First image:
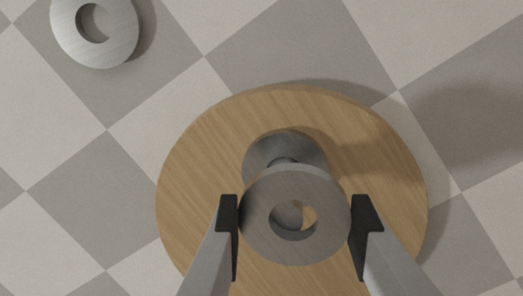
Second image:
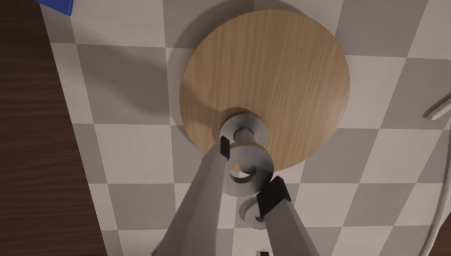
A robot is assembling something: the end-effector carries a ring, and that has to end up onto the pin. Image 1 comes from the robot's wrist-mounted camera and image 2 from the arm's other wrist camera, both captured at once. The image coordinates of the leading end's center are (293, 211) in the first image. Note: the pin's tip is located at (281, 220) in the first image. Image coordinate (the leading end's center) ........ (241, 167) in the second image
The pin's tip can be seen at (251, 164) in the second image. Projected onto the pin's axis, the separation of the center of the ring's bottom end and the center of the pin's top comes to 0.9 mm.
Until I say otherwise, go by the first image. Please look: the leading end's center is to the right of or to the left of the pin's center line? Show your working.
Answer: Leading end at (293, 211), pin at (281, 220)
Gap along the axis ≈ 0.9 mm
Pushed straight on, it lands at (293, 210)
Its miss has a component of 11.9 px to the right
Scale that way ≈ 2.92 px/mm
Offset = 11.9 / 2.92 = 4.1 mm
Final answer: Right
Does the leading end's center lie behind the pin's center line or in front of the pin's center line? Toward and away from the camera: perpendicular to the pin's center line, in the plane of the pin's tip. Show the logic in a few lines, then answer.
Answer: The first image: leading end at (293, 211), pin at (281, 220)
The second image: leading end at (241, 167), pin at (251, 164)
Let g be the gap along the axis, d the offset away from the first image's camera, and s the offset to the right in the first image
s ≈ 4.1 mm
In the first image it looks -3.4 mm out along the axis: 0.55 g + 0.84 d - 0.02 s = -3.4
In the second image it looks 0.0 mm out along the axis: 0.59 g - 0.47 d - 0.66 s = 0.0
Solving: g = 0.9 mm, d = -4.6 mm
Final answer: In front
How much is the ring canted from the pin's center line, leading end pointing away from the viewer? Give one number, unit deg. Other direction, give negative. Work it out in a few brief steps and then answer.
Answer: Leading end at (293, 211)
10 mm back along its center line: (292, 228)
If it were straight, that would be at (293, 228)
The difference has a component of 0.6 px away from the viewer
At about 2.66 px/mm, that's 0.6 / 2.66 = 0.2 mm
Its back end leans asin(0.2 / 10) = 1° that way, so its leading end points toward the viewer
Final answer: -1
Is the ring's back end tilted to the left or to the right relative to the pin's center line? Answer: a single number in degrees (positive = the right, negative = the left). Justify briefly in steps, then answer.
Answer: Leading end at (293, 211)
10 mm back along its center line: (292, 228)
If it were straight, that would be at (293, 228)
The difference has a component of 1.0 px to the left
At about 3.16 px/mm, that's 1.0 / 3.16 = 0.3 mm
Its back end leans asin(0.3 / 10) = 2° that way, so its leading end points to the right
Final answer: -2
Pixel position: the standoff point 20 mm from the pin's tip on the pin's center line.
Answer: (279, 257)
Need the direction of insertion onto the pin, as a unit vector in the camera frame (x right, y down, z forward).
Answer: [0.08, -0.39, 0.92]
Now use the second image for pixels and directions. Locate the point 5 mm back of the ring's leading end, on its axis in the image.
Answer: (243, 172)
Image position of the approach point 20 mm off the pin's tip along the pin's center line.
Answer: (257, 186)
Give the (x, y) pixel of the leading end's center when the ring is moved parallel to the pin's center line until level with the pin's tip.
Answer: (241, 166)
